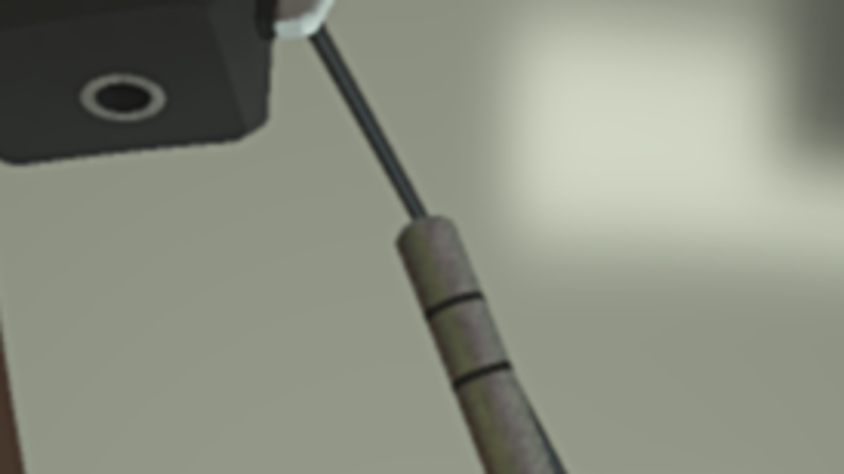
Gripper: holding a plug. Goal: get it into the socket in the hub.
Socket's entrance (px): (122, 97)
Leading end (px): (420, 225)
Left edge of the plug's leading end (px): (400, 230)
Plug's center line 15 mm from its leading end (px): (474, 359)
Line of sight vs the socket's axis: 56 degrees
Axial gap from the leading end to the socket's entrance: 20.2 mm
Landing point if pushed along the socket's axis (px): (419, 64)
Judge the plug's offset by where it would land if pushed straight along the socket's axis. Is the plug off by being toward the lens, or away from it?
Toward the lens, 8.5 mm.
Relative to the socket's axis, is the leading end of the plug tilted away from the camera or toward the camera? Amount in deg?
4 degrees toward
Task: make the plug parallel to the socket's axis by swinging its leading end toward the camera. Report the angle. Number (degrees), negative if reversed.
-4
